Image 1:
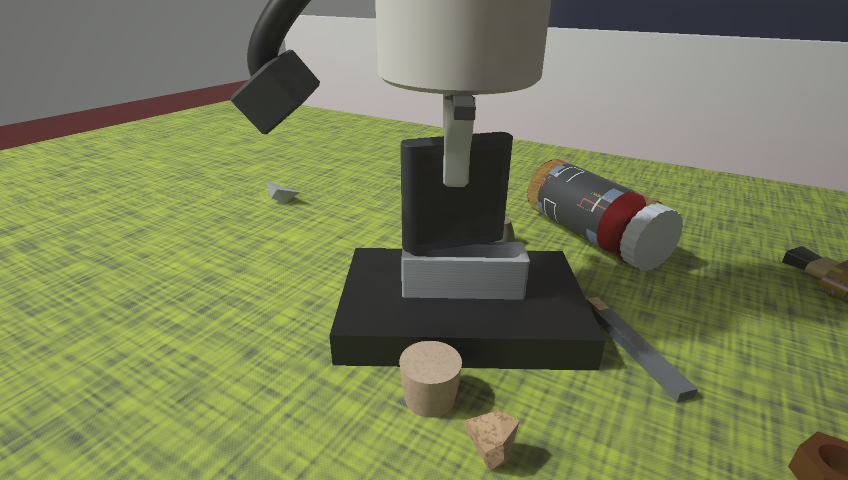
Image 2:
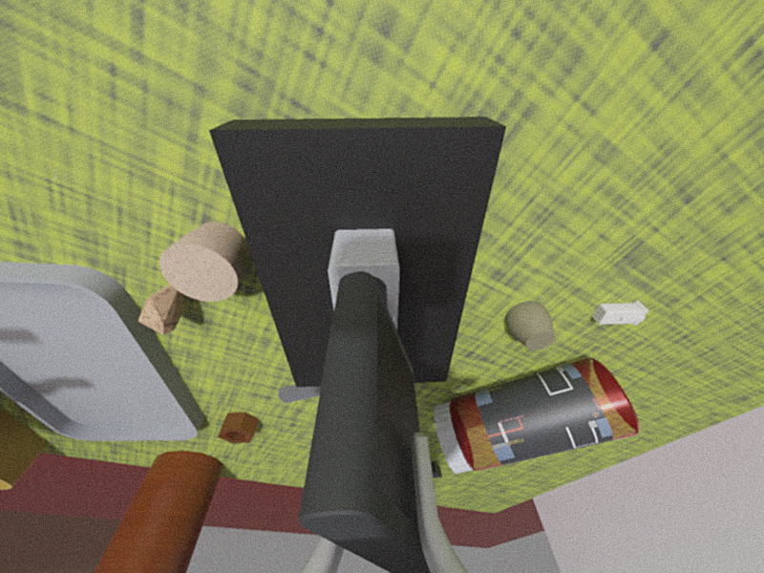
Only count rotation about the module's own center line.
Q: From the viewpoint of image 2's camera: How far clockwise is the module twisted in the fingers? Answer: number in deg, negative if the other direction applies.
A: -17.2
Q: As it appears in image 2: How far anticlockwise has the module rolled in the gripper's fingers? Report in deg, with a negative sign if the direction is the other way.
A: +17.2
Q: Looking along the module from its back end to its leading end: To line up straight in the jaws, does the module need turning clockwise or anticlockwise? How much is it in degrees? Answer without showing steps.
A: Clockwise, 17.2 degrees
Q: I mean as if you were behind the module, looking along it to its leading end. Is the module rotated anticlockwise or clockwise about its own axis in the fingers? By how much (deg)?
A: Anticlockwise, 17.2 degrees
